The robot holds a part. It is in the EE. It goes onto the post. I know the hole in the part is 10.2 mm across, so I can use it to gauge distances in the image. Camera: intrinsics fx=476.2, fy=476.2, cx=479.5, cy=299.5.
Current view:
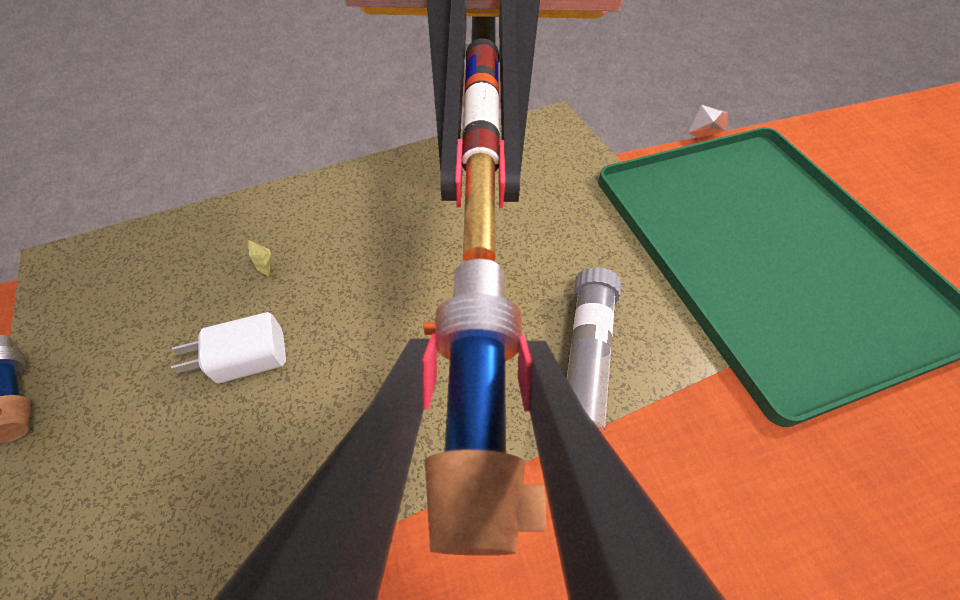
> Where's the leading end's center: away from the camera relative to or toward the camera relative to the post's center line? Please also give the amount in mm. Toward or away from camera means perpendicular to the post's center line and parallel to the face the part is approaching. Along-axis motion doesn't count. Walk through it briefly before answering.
Leading end at (479, 273), post at (479, 257)
Gap along the axis ≈ 6.7 mm
Pushed straight on, it lands at (479, 254)
Its miss has a component of 3.3 px toward the camera
Scale that way ≈ 2.14 px/mm
Offset = 3.3 / 2.14 = 1.5 mm
Answer: toward, 1.5 mm

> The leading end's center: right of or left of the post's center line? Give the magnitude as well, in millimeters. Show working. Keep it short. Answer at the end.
Leading end at (479, 273), post at (479, 257)
Gap along the axis ≈ 6.7 mm
Pushed straight on, it lands at (479, 254)
Its miss has a component of 0.5 px right
Scale that way ≈ 3.51 px/mm
Offset = 0.5 / 3.51 = 0.1 mm
Answer: right, 0.1 mm
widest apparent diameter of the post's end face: 33 px
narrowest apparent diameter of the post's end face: 20 px
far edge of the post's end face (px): (479, 267)
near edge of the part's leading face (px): (479, 258)
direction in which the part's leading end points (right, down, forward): [0.02, -0.85, 0.53]
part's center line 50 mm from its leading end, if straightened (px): (476, 459)
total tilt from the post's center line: 0°
